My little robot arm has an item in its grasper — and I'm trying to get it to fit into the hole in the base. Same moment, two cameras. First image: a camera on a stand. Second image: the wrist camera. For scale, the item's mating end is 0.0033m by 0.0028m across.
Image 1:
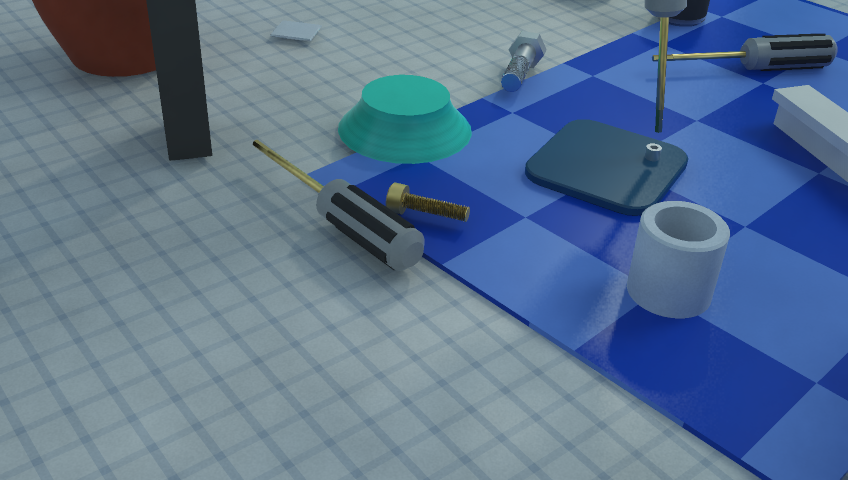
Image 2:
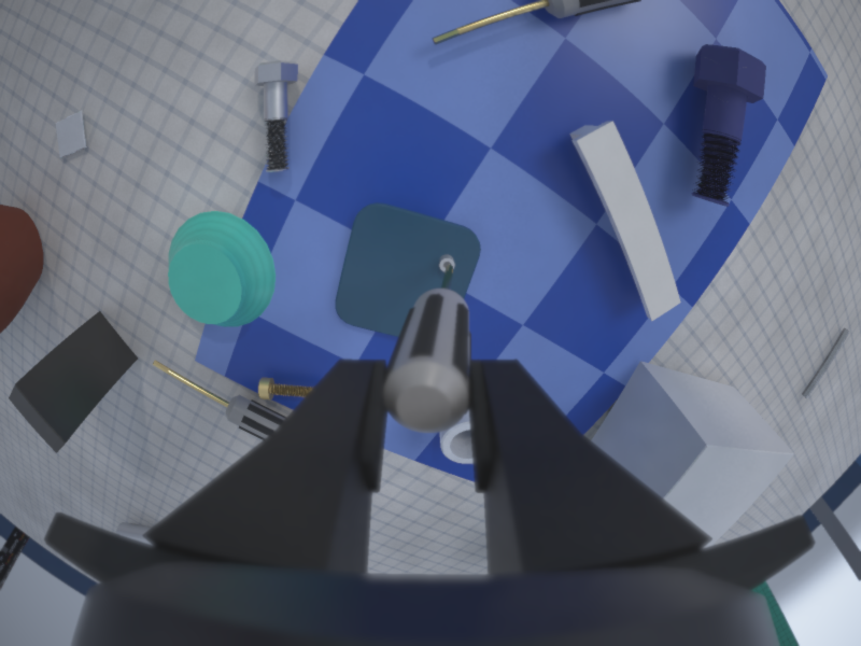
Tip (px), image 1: (658, 131)
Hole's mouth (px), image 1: (654, 147)
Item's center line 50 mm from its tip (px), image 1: (665, 10)
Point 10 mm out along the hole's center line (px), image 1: (658, 125)
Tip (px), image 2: (449, 268)
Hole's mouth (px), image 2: (447, 265)
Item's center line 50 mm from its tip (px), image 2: (441, 313)
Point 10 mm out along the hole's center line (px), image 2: (449, 273)
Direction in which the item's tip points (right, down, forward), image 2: [0.09, -0.38, 0.92]
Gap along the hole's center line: 7 mm
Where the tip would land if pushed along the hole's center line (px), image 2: (448, 262)
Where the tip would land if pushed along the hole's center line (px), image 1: (655, 146)
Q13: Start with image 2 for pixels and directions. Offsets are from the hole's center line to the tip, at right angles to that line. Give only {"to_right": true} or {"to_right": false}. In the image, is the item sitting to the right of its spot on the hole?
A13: {"to_right": true}
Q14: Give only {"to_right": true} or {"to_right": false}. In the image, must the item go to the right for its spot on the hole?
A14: {"to_right": false}
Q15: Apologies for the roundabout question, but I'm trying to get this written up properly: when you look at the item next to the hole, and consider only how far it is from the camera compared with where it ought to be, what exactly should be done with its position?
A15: Move it farther from the camera
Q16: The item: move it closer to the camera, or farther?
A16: Farther
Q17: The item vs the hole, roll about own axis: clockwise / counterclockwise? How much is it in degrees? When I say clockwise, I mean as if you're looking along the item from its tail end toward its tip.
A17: Hard to tell from this view: probably between 11° counterclockwise and 46° counterclockwise. I'd look again from closer, or from another side.
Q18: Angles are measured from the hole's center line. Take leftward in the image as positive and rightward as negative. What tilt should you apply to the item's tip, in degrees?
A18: 6°
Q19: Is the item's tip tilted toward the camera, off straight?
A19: No.
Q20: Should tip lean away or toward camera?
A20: toward
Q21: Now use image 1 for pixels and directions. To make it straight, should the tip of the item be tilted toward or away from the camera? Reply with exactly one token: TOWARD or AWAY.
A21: AWAY
